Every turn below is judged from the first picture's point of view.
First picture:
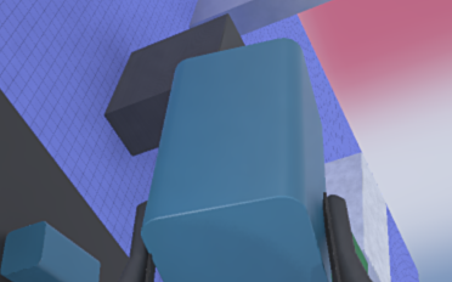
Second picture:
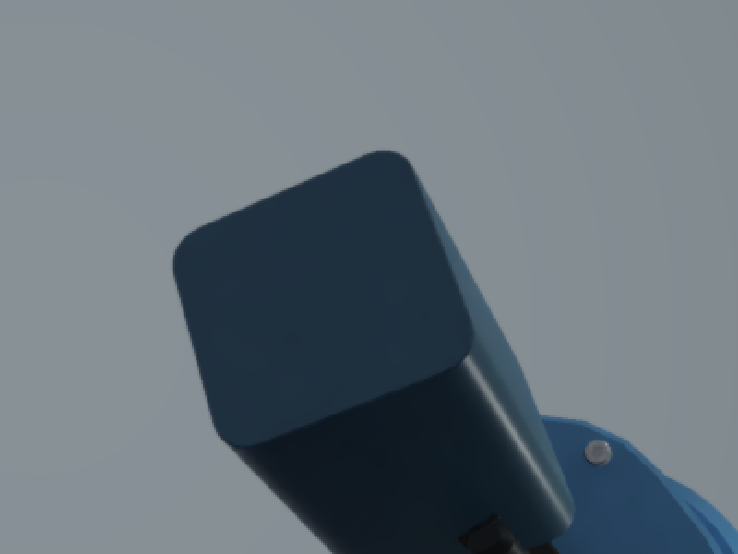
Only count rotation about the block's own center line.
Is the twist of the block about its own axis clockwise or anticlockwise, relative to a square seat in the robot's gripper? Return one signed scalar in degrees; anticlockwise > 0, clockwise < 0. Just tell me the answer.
14
